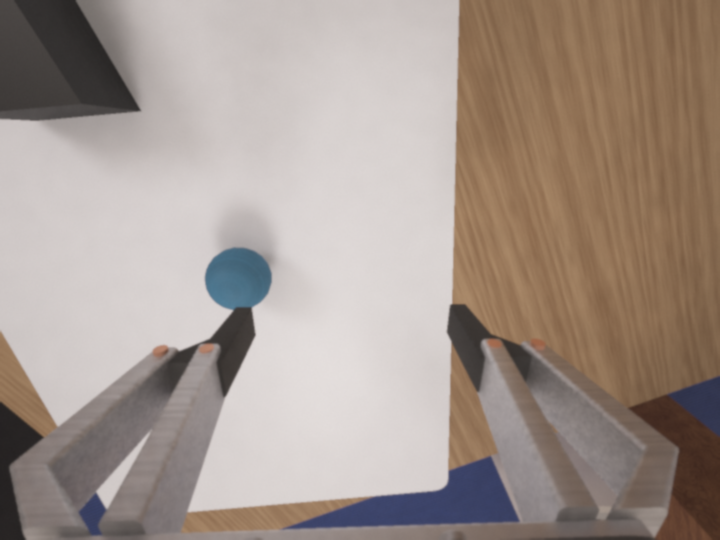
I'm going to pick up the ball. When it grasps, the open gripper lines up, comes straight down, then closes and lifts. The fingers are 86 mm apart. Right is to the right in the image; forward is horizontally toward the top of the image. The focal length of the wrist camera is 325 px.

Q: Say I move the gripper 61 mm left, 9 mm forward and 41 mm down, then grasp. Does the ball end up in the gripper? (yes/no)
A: yes
